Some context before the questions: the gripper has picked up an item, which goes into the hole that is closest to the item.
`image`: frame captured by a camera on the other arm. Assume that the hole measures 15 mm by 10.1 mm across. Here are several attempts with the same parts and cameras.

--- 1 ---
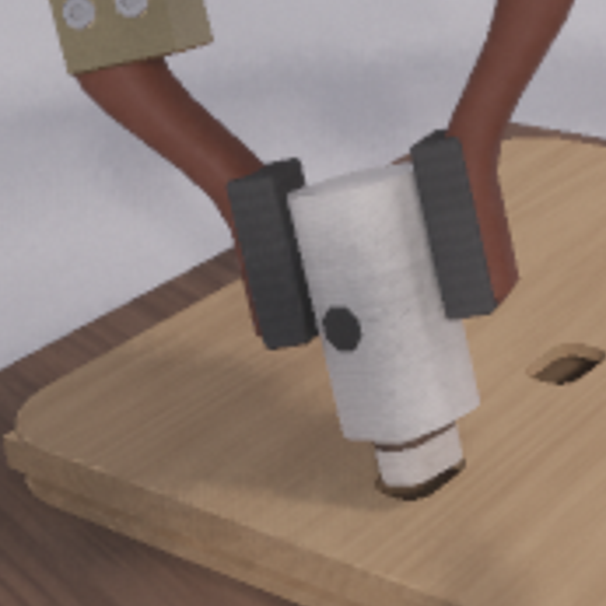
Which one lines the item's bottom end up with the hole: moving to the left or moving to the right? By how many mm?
left, 0.5 mm
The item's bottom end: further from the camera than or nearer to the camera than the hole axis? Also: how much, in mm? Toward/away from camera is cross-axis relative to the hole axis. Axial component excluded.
nearer, 1.6 mm
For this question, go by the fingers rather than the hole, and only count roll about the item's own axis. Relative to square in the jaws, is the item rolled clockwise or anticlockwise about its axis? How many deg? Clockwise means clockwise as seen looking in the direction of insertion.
clockwise, 27°
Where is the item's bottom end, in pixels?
(423, 470)
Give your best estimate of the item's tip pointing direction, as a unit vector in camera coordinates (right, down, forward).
[0.21, 0.95, 0.21]

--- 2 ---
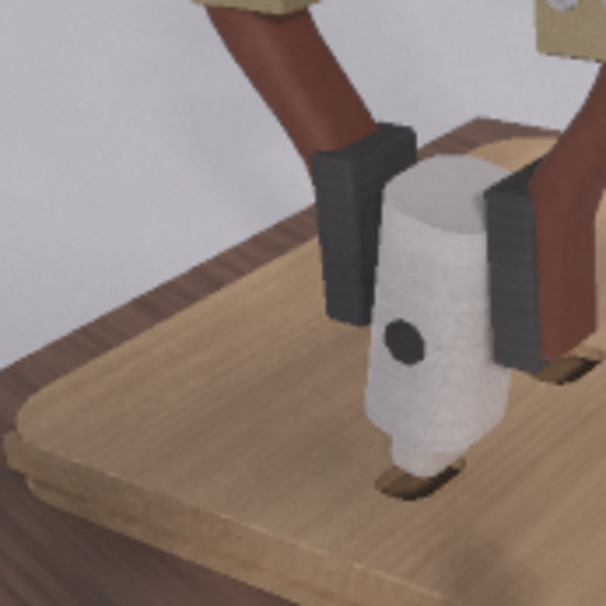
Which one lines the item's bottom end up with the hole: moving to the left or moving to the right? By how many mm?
left, 1.8 mm
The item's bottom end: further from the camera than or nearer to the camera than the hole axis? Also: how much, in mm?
nearer, 0.3 mm
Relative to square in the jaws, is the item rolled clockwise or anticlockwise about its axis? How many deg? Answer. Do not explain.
0°
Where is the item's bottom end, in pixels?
(430, 450)
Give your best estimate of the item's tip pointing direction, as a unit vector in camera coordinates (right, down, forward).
[-0.09, 0.82, 0.57]

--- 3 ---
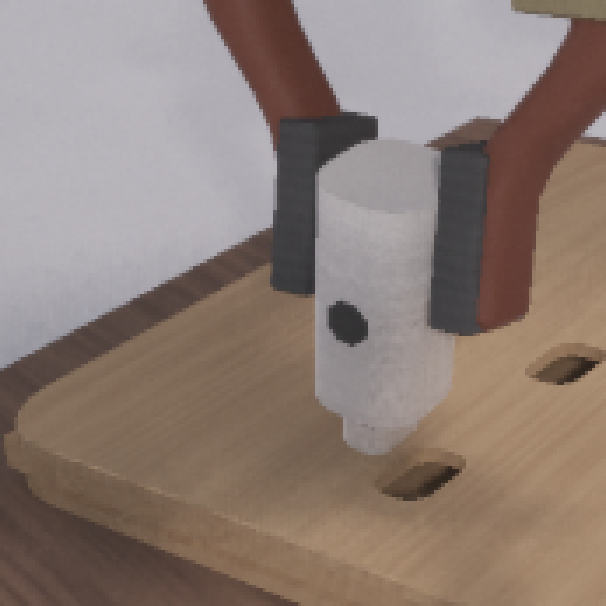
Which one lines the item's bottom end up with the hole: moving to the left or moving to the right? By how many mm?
right, 5.3 mm
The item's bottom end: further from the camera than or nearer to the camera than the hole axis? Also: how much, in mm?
further, 6.8 mm
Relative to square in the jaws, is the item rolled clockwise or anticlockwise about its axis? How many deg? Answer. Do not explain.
0°
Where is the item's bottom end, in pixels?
(382, 430)
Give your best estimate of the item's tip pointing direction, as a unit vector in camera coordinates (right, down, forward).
[-0.04, 0.83, 0.56]
